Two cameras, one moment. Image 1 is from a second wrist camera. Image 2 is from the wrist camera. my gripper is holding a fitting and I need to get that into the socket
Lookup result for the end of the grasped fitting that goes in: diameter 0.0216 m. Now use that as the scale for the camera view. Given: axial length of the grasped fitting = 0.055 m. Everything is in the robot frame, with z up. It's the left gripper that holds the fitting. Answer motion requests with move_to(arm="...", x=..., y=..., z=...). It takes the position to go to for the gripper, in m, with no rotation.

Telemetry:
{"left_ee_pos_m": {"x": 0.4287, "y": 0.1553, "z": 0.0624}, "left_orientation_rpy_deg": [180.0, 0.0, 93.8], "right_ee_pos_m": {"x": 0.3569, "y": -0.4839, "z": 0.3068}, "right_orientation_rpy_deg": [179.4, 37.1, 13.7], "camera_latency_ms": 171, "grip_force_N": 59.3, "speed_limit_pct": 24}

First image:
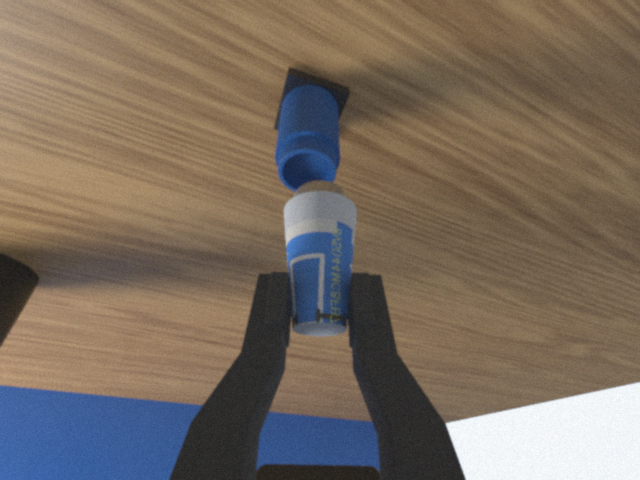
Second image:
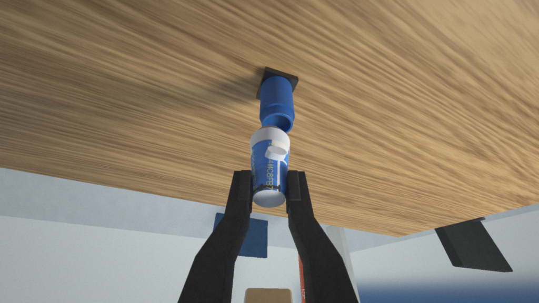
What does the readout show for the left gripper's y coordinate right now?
0.1553
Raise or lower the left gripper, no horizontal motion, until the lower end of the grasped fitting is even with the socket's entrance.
move_to(arm="left", x=0.4287, y=0.1553, z=0.0497)
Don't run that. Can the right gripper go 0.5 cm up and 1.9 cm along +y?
move_to(arm="right", x=0.3569, y=-0.4649, z=0.3118)
